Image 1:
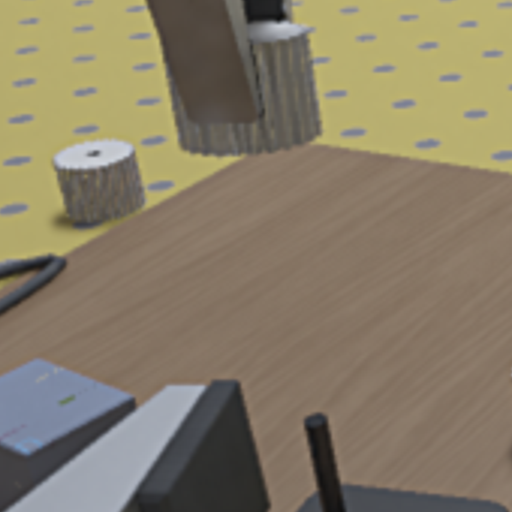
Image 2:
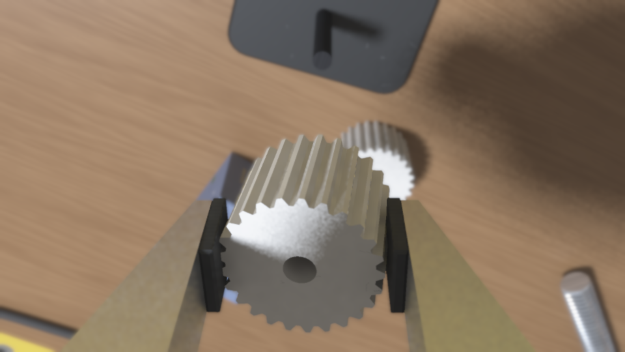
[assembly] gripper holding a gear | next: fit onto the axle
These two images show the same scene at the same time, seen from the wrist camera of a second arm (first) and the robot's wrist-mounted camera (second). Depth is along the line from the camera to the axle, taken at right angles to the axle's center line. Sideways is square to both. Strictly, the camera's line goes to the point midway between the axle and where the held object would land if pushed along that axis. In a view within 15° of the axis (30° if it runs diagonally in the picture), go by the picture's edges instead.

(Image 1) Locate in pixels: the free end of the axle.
(315, 419)
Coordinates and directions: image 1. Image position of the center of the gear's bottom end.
(252, 139)
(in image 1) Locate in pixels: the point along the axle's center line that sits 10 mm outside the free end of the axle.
(307, 381)
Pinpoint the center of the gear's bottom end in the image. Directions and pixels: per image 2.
(317, 199)
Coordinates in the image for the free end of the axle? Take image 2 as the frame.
(322, 60)
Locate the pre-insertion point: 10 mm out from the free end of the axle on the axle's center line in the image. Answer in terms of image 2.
(321, 74)
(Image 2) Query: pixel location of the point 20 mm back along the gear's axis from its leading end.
(300, 266)
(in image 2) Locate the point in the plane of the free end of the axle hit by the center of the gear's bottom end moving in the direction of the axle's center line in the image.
(322, 65)
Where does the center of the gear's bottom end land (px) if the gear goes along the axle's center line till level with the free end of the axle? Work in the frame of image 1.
(309, 420)
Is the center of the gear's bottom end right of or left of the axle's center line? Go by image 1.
Left
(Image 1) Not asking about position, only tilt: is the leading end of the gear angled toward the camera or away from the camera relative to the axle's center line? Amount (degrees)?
Toward, 7 degrees
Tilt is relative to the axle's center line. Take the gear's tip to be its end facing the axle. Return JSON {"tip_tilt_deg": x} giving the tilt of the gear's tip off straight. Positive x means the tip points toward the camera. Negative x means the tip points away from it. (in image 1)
{"tip_tilt_deg": 7}
